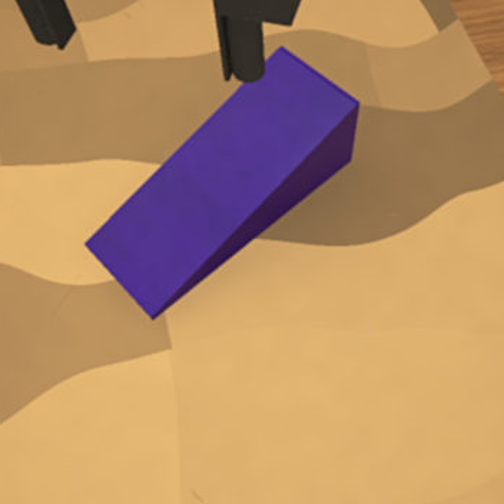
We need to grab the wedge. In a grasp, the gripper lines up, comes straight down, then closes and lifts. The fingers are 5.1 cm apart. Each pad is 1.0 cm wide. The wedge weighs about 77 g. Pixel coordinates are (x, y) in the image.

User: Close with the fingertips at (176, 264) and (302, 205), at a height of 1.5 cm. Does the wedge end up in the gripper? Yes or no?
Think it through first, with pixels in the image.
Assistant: Way in: clear.
The fingers overlap it by 0.4 cm from their tips.
They meet a corner or a slope.
That's too steep for friction to hold.
Answer: No
